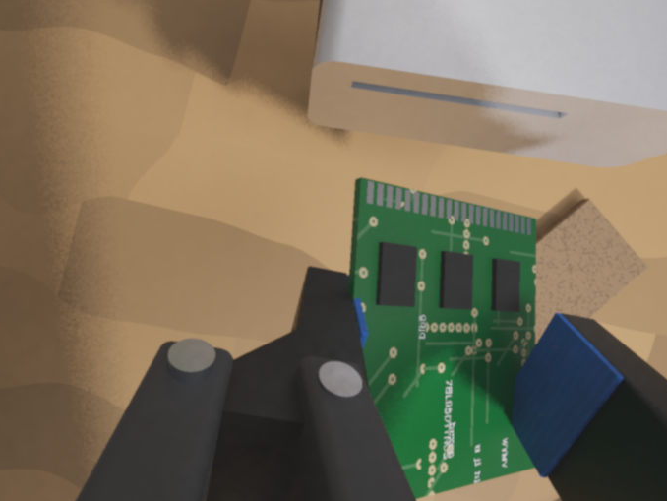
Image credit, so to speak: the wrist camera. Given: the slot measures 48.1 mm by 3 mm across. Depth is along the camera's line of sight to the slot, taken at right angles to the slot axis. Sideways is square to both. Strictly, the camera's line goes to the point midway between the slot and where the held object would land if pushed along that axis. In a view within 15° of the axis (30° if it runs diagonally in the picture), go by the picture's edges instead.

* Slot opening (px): (458, 100)
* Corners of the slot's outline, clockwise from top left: (352, 80), (569, 113), (559, 118), (350, 87)
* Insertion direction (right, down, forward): [0.14, -0.99, 0.09]
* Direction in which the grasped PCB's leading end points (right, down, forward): [0.08, -0.99, 0.12]
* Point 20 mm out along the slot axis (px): (448, 187)
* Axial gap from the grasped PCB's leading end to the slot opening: 25 mm
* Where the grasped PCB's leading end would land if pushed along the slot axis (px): (471, 75)
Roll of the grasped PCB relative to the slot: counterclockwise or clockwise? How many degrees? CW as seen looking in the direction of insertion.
Clockwise, 27 degrees
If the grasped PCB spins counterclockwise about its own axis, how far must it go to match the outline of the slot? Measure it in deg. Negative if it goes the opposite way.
27
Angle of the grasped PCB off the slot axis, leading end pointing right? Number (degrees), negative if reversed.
-4
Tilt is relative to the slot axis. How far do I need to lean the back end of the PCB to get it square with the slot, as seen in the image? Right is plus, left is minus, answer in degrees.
-4°
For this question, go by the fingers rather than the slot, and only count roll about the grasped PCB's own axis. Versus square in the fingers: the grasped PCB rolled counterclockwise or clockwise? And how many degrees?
Clockwise, 22 degrees
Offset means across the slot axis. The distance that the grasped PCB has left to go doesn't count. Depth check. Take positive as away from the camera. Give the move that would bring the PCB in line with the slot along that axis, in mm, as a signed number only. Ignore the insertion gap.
+11
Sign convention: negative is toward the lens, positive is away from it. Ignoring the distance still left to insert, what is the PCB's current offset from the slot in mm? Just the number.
-11
